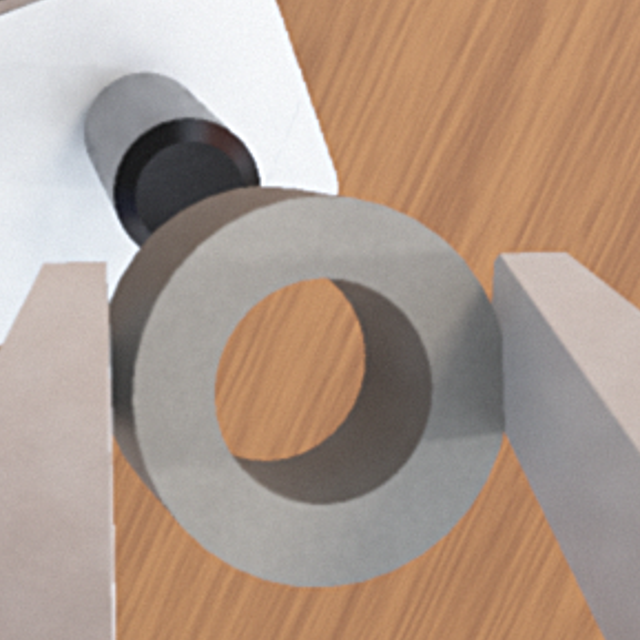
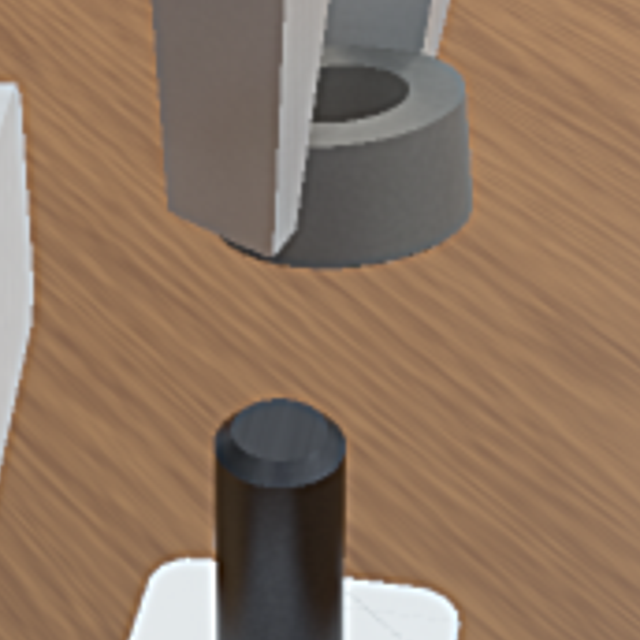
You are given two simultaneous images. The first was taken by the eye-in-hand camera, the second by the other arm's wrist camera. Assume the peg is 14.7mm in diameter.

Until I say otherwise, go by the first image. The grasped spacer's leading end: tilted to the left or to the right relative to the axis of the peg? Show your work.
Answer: Leading end at [268, 359]
10 mm back along its center line: [309, 382]
If it were straight, that would be at [296, 403]
The difference has a component of 12.9 px to the right
At about 13.75 px/mm, that's 12.9 / 13.75 = 0.9 mm
Its tail end leans asin(0.9 / 10) = 5° that way, so its leading end points to the left
=> left
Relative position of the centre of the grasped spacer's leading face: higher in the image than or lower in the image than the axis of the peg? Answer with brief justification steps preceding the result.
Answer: Leading end at [268, 359], peg at [190, 195]
Gap along the axis ≈ 29.7 mm
Pushed straight on, it lands at [206, 262]
Its miss has a component of 67.5 px toward the bottom of the picture
Scale that way ≈ 10.03 px/mm
Offset = 67.5 / 10.03 = 6.7 mm
=> lower
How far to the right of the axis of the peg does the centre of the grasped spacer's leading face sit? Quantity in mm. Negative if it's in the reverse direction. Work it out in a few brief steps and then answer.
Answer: Leading end at [268, 359], peg at [190, 195]
Gap along the axis ≈ 29.7 mm
Pushed straight on, it lands at [206, 262]
Its miss has a component of 16.7 px to the right
Scale that way ≈ 10.2 px/mm
Offset = 16.7 / 10.2 = 1.6 mm
=> 1.6
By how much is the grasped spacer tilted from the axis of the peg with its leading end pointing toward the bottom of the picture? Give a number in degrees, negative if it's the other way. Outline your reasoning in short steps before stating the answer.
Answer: Leading end at [268, 359]
10 mm back along its center line: [309, 382]
If it were straight, that would be at [296, 403]
The difference has a component of 19.8 px toward the top of the picture
At about 13.35 px/mm, that's 19.8 / 13.35 = 1.5 mm
Its tail end leans asin(1.5 / 10) = 9° that way, so its leading end points toward the bottom of the picture
=> 9
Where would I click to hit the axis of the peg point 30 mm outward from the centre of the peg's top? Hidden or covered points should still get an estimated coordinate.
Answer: [250, 277]
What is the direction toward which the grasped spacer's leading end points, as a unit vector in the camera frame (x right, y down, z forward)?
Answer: [-0.14, 0.01, 0.99]
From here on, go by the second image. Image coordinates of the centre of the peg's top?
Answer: [279, 429]
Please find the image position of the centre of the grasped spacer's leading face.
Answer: [342, 212]
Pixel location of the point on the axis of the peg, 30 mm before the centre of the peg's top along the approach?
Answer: [279, 198]
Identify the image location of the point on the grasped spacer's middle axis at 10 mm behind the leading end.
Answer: [335, 123]
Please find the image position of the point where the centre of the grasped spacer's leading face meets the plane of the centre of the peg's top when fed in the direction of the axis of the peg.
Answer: [340, 441]
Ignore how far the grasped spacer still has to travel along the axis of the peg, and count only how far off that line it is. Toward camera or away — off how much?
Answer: 1.9 mm toward the camera.
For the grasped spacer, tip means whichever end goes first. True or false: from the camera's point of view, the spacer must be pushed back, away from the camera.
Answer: True
